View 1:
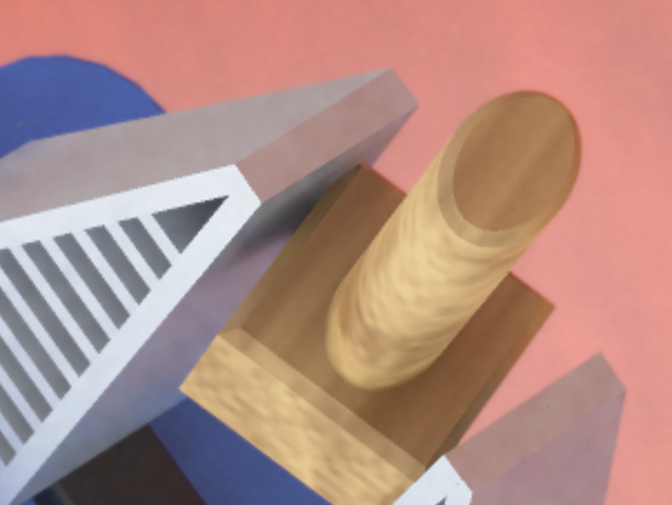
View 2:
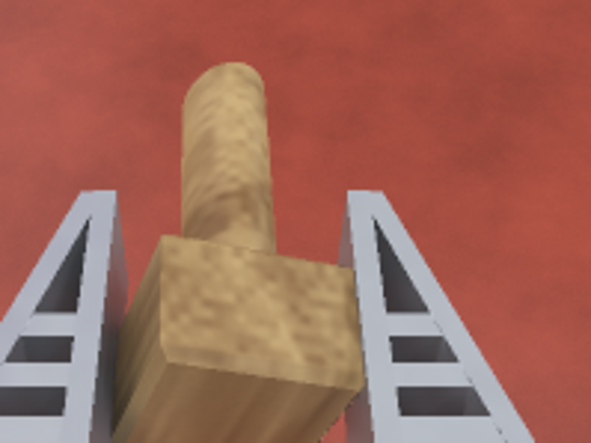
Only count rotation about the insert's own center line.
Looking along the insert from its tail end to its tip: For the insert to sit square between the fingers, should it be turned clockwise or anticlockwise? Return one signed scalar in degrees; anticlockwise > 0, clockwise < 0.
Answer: 18
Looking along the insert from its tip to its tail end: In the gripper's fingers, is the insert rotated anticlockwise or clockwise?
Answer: Anticlockwise
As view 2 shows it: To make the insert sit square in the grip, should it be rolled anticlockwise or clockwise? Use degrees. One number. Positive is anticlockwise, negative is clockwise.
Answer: 18
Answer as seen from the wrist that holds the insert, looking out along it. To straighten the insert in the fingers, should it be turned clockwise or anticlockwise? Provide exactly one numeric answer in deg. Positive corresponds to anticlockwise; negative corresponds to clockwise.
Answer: 18
